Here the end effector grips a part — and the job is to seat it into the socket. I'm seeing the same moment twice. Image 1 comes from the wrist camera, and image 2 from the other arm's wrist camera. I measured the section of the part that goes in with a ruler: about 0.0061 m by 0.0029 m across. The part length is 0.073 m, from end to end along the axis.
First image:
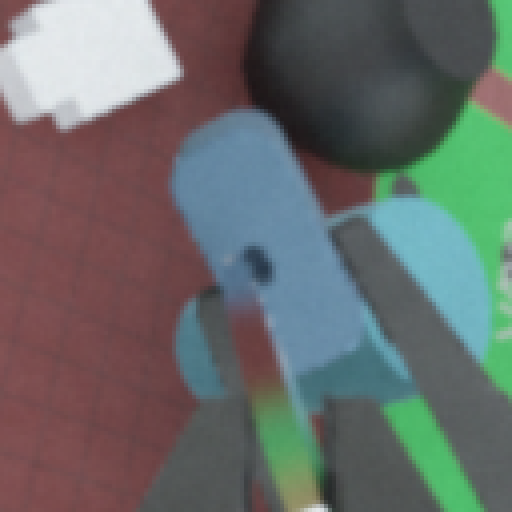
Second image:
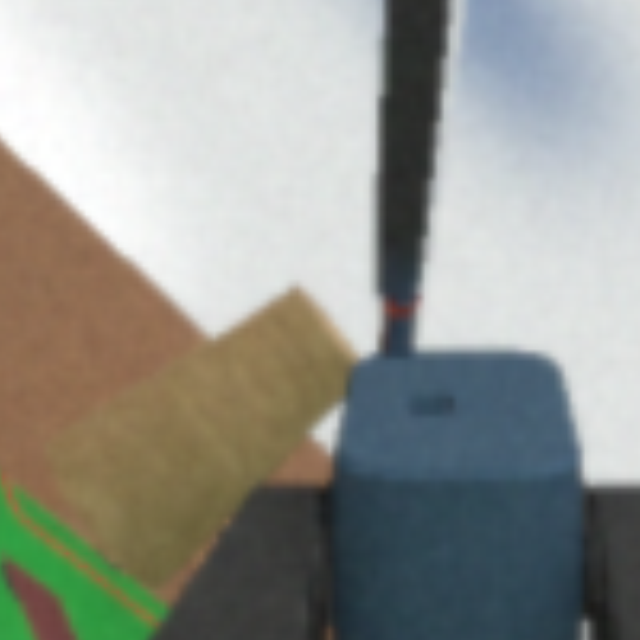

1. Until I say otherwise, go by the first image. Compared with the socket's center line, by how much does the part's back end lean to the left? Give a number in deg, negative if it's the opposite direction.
-9
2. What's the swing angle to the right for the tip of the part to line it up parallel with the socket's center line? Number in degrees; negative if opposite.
9
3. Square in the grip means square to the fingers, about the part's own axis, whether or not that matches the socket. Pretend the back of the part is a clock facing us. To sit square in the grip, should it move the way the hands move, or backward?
It should move the way the hands move, 21°.
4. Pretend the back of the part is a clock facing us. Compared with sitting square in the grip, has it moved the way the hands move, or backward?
It has moved backward, 21°.
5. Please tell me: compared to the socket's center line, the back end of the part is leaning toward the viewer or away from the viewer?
away
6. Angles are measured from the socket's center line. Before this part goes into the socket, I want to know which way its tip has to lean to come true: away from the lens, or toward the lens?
Away from the lens
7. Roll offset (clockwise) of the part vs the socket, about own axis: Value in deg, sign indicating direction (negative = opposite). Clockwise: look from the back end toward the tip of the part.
6
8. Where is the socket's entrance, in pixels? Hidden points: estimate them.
[258, 266]
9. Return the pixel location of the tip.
[237, 270]
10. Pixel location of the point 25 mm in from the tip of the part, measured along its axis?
[259, 342]
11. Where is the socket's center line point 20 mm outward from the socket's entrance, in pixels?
[256, 307]
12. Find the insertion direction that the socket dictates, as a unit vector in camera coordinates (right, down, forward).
[-0.03, -0.19, 0.98]
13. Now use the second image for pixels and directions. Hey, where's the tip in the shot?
[397, 345]
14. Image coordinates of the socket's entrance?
[428, 404]
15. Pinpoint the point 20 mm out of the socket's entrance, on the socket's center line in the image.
[427, 156]
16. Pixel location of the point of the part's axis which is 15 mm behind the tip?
[412, 168]
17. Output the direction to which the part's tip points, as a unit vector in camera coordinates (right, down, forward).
[-0.08, 0.96, 0.28]
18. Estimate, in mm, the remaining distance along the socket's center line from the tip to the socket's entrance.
4.4 mm
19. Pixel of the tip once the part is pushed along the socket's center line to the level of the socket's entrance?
[397, 398]
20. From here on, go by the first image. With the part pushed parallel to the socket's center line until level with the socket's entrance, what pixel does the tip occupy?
[238, 262]
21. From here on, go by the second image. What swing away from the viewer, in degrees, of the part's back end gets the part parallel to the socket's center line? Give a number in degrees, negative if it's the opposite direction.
10
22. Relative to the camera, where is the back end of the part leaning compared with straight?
Toward the camera
